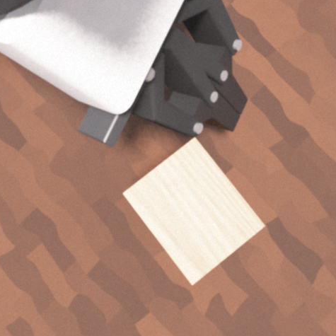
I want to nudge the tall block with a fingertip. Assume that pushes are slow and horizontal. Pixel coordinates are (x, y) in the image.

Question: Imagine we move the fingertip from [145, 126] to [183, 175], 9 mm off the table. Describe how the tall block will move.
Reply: It slides, and turns clockwise by about 20° (seen from above).
